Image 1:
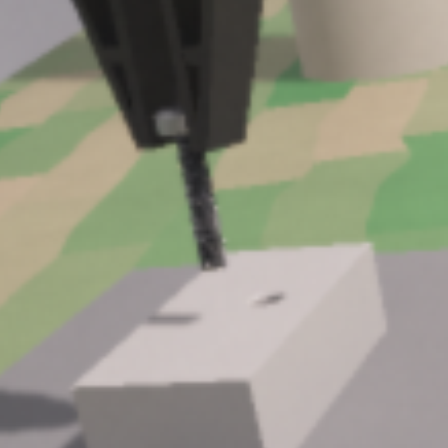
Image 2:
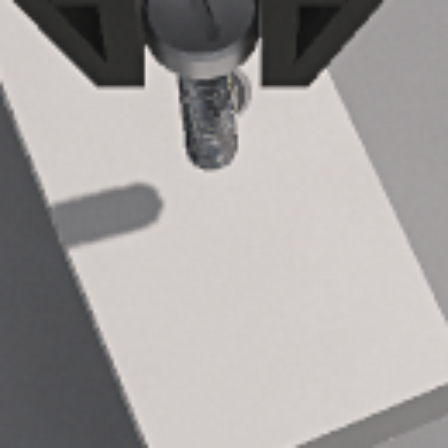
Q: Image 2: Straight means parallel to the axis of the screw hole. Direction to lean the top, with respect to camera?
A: Toward the camera.
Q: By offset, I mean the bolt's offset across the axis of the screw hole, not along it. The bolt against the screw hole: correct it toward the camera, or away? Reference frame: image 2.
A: away
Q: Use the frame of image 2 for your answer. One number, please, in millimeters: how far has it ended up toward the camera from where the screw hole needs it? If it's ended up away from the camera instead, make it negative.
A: +10 mm
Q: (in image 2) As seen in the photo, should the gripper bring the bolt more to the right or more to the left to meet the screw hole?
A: It should bring it more to the right.
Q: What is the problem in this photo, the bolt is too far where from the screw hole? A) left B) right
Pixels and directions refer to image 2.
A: A
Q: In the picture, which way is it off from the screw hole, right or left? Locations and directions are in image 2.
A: left
